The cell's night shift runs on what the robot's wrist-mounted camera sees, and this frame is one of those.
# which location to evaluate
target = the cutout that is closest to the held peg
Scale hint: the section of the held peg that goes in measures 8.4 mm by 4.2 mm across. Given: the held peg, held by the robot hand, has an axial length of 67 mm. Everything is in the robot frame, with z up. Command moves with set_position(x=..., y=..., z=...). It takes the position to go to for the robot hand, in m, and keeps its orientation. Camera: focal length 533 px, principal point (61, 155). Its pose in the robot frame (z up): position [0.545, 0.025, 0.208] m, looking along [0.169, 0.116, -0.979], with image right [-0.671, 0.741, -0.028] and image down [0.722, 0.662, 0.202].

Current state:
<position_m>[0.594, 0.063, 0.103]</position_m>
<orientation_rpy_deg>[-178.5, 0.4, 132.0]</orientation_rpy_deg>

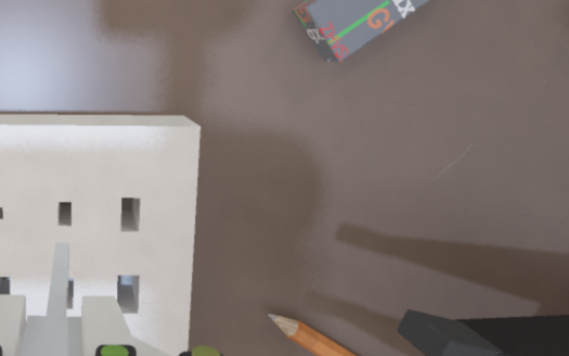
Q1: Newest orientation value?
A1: [-178.5, 0.4, 132.0]
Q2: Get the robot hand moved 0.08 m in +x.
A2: set_position(x=0.674, y=0.063, z=0.103)
